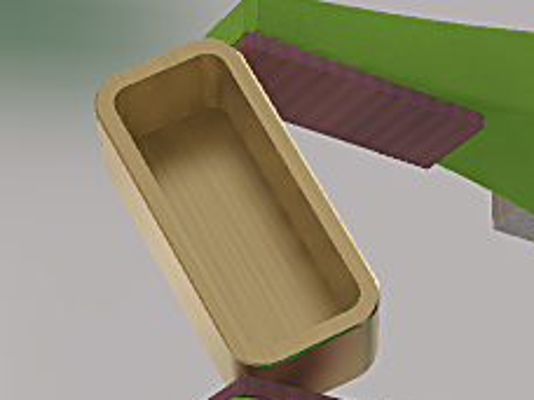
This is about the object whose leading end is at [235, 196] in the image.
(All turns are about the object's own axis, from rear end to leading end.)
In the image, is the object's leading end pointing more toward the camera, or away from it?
Toward
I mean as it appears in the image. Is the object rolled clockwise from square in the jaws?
No
